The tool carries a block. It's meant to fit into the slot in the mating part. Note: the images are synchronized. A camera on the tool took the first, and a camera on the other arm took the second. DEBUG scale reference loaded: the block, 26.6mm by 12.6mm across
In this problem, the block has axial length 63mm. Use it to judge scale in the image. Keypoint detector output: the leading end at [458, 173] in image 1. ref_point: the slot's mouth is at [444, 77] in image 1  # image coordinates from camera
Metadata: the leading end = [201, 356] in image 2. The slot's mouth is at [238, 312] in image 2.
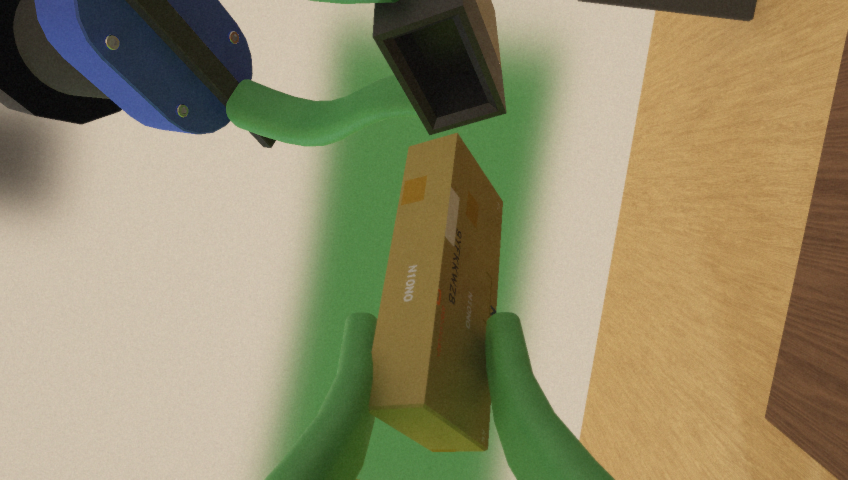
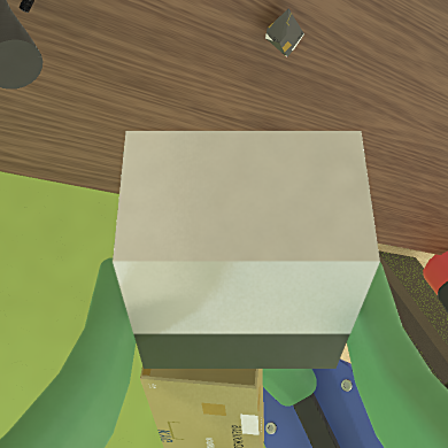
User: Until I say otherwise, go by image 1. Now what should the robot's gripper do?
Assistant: Swing the block's rear end 7.2° right, pivoting on its leading end. Turn it 6.5° clockwise, as seen from its rear end. Shift the block 2 mm left and 8 mm closer to the camera. Then slide it straight in.

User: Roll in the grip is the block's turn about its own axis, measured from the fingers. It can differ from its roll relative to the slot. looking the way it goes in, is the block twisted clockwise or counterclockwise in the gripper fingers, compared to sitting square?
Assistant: counterclockwise

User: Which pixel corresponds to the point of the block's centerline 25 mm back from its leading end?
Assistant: [448, 260]

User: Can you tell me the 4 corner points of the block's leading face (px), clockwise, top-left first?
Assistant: [411, 145], [456, 132], [500, 199], [459, 208]

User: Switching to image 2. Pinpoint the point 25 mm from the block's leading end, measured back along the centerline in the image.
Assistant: [209, 400]

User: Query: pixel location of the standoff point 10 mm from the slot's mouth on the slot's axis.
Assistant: [238, 331]

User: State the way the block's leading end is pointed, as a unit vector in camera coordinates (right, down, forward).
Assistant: [-0.06, -0.65, -0.75]

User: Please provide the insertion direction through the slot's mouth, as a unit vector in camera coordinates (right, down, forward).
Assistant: [0.00, -0.57, -0.82]

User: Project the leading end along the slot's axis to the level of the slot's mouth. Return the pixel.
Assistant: [198, 313]

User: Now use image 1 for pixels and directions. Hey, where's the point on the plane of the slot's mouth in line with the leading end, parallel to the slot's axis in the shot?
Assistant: [454, 99]
